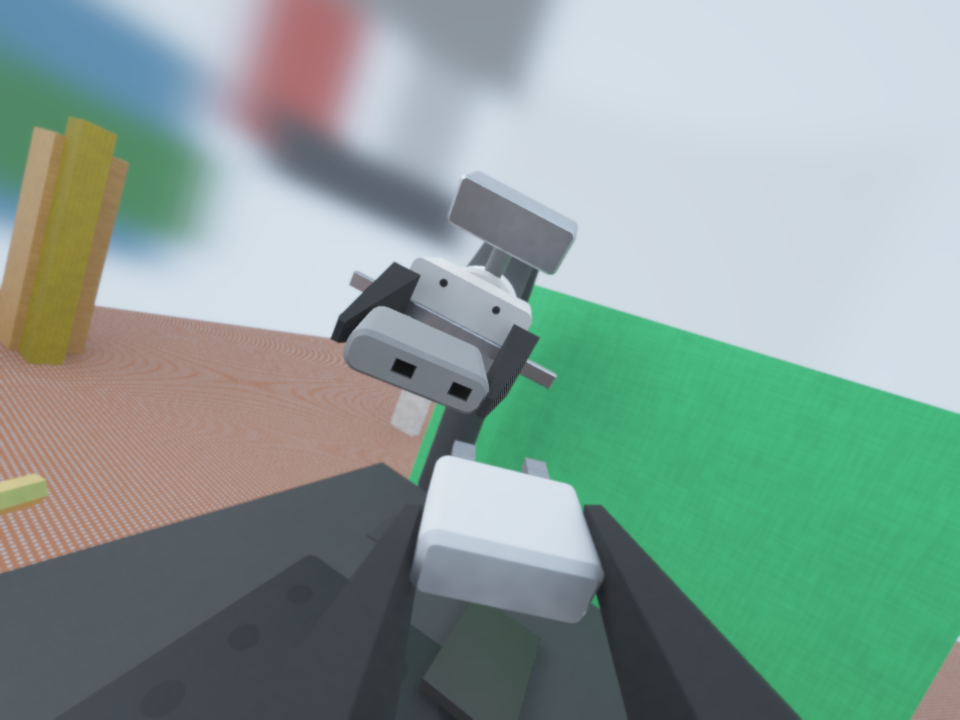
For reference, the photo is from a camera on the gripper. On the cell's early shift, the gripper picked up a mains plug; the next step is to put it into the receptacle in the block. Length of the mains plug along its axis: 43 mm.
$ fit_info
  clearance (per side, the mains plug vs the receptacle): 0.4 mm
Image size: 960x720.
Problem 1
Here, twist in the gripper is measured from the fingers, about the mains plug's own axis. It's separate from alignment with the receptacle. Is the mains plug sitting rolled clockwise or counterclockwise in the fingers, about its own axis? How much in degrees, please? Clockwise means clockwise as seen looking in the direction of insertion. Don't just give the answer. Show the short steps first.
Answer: Across its tip, its midline runs from (453, 445) to (542, 466)
Square in the fingers, that would run from (452, 456) to (545, 455)
So it's rolled about 16° clockwise
So: clockwise, 16°

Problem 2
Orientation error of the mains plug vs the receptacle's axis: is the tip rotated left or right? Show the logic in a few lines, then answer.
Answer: Tip at (498, 455)
30 mm back along its center line: (503, 532)
If it were straight, that would be at (515, 536)
The difference has a component of 12.0 px left
At about 4.4 px/mm, that's 12.0 / 4.4 = 2.7 mm
Its rear end leans asin(2.7 / 30) = 5° that way, so its tip points right
So: right

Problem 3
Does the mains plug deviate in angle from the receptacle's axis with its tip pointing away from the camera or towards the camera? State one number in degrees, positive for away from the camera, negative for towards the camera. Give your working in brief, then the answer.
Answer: Tip at (498, 455)
30 mm back along its center line: (503, 532)
If it were straight, that would be at (515, 536)
The difference has a component of 4.7 px towards the camera
At about 3.33 px/mm, that's 4.7 / 3.33 = 1.4 mm
Its rear end leans asin(1.4 / 30) = 3° that way, so its tip points away from the camera
So: 3

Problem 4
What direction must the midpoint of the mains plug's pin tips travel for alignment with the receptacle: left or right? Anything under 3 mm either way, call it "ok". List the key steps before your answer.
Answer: Tip at (498, 455), receptacle at (432, 380)
Gap along the axis ≈ 28.7 mm
Pushed straight in, it lands at (489, 409)
Its miss has a component of 54.7 px right
Scale that way ≈ 2.71 px/mm
Offset = 54.7 / 2.71 = 20.2 mm
So: left

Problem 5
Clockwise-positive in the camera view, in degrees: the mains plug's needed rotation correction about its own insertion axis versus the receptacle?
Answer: 11°

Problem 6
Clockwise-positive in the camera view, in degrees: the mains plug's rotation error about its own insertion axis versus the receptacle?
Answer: -11°

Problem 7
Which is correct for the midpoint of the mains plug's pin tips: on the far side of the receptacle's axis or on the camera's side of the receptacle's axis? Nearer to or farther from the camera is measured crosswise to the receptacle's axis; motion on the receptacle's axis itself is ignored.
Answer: far side

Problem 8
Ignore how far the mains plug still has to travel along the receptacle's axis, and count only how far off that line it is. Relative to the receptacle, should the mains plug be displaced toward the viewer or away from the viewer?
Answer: Toward the viewer

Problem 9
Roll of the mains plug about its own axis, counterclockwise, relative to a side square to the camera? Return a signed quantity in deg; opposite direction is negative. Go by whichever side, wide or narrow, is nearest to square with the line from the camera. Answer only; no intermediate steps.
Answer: -19
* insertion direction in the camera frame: [-0.08, -0.36, 0.93]
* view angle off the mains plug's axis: 34°
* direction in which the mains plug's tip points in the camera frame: [0.01, -0.32, 0.95]
